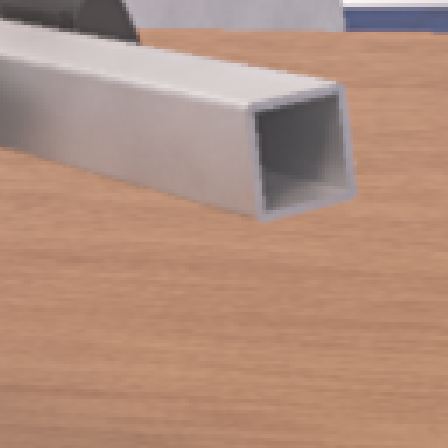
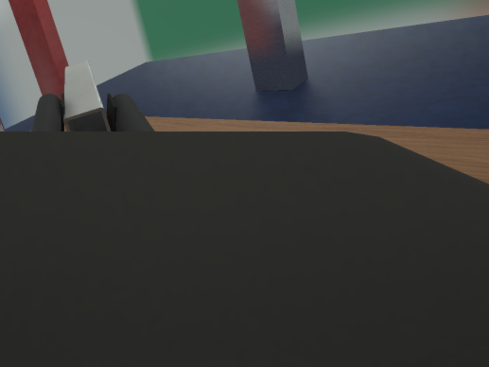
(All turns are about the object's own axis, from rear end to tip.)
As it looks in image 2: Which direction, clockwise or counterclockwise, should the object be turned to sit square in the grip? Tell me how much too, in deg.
19° clockwise
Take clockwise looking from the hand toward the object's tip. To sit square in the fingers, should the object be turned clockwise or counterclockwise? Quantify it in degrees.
19° clockwise
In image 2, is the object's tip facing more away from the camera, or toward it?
Away
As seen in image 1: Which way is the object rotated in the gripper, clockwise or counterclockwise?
Clockwise
